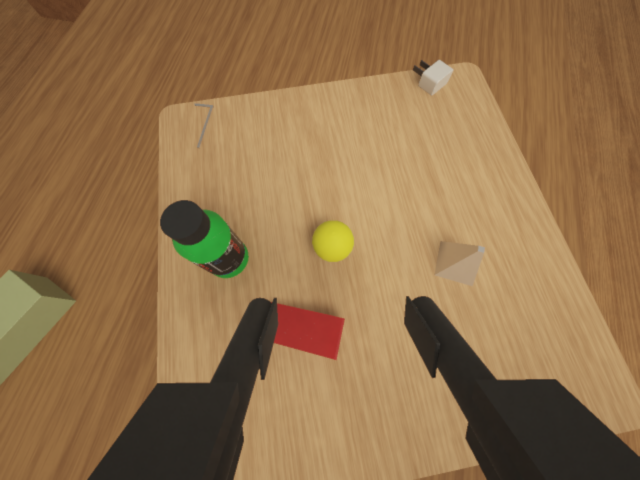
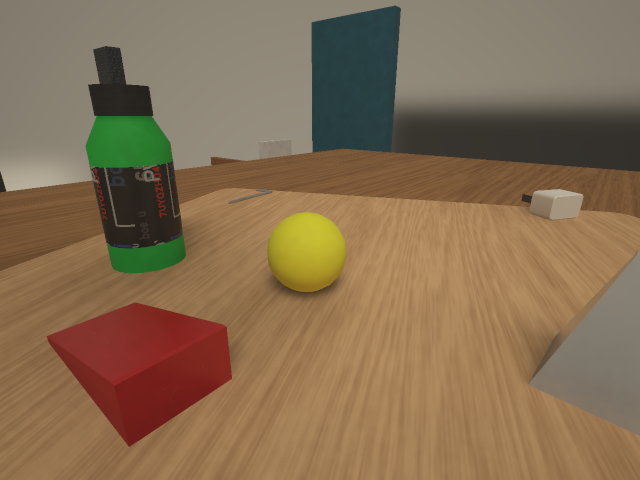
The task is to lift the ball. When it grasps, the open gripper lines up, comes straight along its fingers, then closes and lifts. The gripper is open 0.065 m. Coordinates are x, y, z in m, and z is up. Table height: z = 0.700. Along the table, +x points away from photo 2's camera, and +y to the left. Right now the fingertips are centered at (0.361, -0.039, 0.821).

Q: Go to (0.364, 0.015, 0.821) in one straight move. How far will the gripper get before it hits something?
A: All the way
